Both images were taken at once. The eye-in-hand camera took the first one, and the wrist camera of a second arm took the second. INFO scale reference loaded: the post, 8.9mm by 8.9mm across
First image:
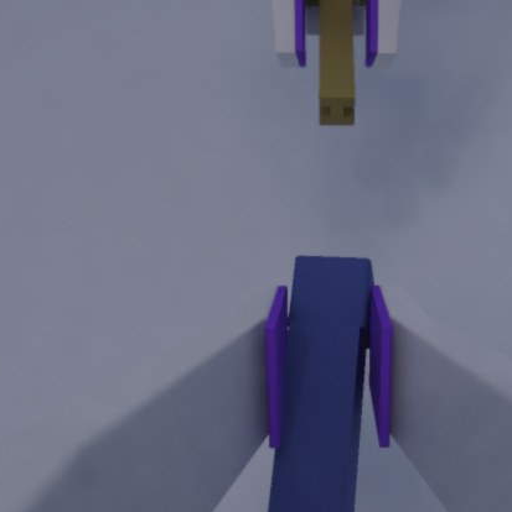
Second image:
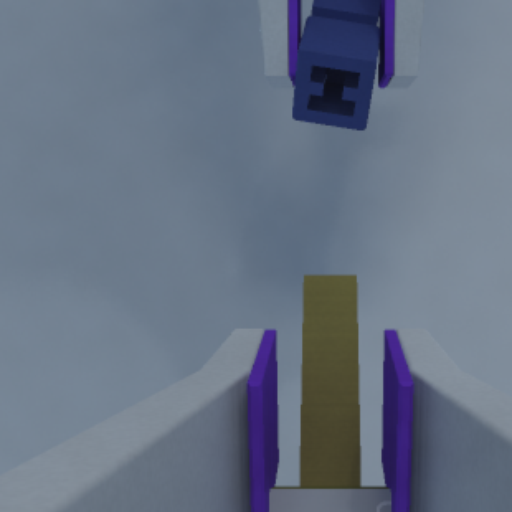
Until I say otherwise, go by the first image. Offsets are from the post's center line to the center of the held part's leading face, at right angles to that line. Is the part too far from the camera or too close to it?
Too close to the camera, by 1.2 mm.
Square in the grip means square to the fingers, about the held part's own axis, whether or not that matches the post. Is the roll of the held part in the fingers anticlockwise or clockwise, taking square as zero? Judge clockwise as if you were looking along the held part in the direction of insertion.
anticlockwise
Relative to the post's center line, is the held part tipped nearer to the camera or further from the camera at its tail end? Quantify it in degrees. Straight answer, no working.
12° further
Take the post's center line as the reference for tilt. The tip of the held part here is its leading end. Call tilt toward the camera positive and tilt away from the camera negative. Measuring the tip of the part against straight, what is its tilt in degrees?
+12°
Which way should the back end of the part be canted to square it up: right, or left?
It should be canted right.
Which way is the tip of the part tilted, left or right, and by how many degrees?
Right, 6 degrees
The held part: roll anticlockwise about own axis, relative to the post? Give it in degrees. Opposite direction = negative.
6
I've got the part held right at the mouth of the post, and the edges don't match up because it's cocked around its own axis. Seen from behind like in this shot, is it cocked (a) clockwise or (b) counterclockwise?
b
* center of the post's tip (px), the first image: x=336, y=112
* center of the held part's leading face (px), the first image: x=336, y=271
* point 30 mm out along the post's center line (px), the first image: x=338, y=205
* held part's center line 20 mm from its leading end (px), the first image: x=328, y=362
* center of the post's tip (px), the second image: x=330, y=291
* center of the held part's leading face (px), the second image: x=333, y=91
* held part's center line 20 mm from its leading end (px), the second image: x=341, y=45
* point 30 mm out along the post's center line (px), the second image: x=330, y=164
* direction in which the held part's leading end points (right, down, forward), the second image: [-0.09, 0.74, -0.67]
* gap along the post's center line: 48.8 mm
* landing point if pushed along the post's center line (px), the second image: x=333, y=287
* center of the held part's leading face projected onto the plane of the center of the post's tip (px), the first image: x=334, y=108
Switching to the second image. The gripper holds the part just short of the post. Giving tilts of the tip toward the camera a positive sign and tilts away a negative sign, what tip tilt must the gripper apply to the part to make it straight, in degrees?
-12°
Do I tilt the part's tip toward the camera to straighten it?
No.
